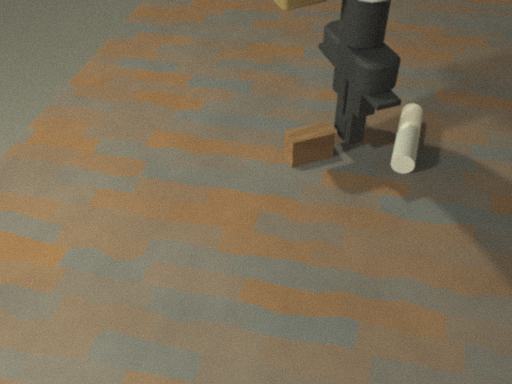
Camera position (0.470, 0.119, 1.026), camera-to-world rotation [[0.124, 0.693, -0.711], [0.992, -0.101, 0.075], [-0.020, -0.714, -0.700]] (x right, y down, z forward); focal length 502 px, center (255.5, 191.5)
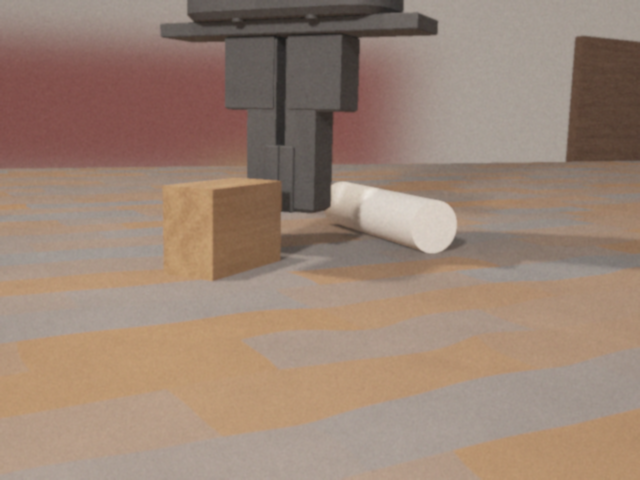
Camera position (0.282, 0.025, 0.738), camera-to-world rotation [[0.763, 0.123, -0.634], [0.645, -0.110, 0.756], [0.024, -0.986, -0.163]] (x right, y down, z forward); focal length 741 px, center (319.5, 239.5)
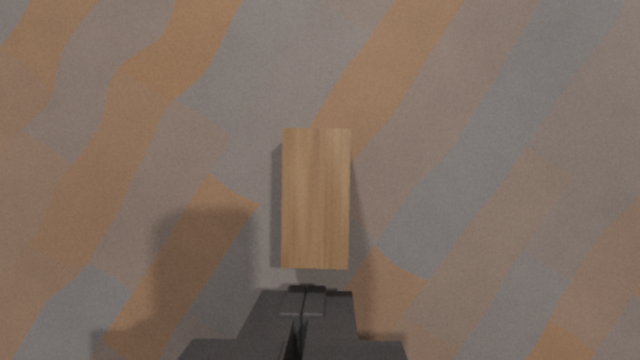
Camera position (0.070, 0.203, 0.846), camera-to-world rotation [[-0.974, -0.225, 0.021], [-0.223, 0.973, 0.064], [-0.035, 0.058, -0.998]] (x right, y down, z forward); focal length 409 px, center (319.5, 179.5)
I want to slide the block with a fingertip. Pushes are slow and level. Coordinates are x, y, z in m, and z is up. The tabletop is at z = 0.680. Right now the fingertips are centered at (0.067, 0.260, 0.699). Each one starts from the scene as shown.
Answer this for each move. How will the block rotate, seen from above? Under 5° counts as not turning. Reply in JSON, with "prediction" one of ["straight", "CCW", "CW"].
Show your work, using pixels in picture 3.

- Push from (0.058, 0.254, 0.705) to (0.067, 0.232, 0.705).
Center of mass: (317, 194)
Path: (334, 307) to (324, 240)
Looking along the push, its line passes 0.001 m right of the center of mass.
That leaves almost no lever to turn it.
Answer: {"prediction": "straight"}

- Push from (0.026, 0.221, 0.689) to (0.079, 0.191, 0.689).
Center of mass: (317, 194)
Path: (434, 228) to (319, 122)
Looking along the push, its line passes 0.020 m right of the center of mass.
Pushing on the right turns it counterclockwise.
Answer: {"prediction": "CCW"}
